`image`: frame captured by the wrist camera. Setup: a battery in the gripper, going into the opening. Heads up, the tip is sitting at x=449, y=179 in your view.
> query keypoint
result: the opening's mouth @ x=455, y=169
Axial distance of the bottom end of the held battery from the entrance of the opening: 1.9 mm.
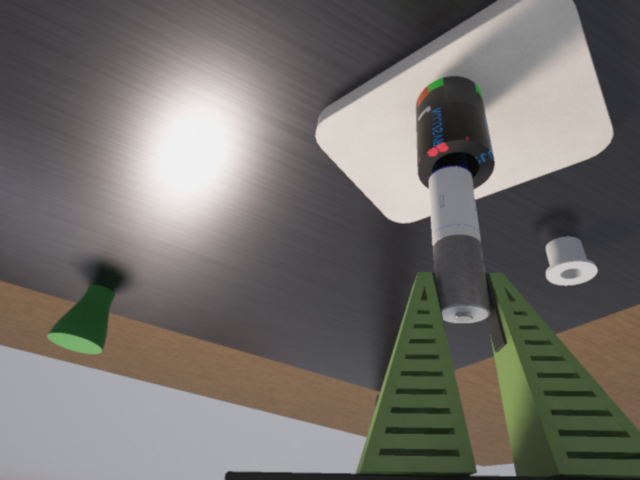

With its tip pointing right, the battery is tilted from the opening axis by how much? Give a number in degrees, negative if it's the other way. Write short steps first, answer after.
Tip at x=449, y=179
50 mm back along its center line: x=463, y=314
If it were straight, that would be at x=462, y=308
The difference has a component of 0.5 px right
At about 3.8 px/mm, that's 0.5 / 3.8 = 0.1 mm
Its back end leans asin(0.1 / 50) = 0° that way
Answer: 0
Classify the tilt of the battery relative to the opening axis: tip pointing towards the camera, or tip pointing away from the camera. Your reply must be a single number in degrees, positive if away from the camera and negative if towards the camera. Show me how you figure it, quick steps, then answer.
If it were straight, the battery would be seen about 45° from end-on
It's seen about 50° from end-on
Its back end leans 50 - 45 = 5° away from the camera, so its tip points towards the camera
Answer: -5
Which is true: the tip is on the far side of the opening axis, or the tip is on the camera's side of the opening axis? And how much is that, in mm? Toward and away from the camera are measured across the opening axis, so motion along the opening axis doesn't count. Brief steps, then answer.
Tip at x=449, y=179, opening at x=455, y=169
Gap along the axis ≈ 1.9 mm
Pushed straight in, it lands at x=449, y=175
Its miss has a component of 5.2 px away from the camera
Scale that way ≈ 2.09 px/mm
Offset = 5.2 / 2.09 = 2.5 mm
Answer: Far side, 2.5 mm
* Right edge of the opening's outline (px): x=479, y=165
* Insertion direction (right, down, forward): [0.13, -0.80, 0.59]
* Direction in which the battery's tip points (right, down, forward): [0.09, -0.85, 0.52]
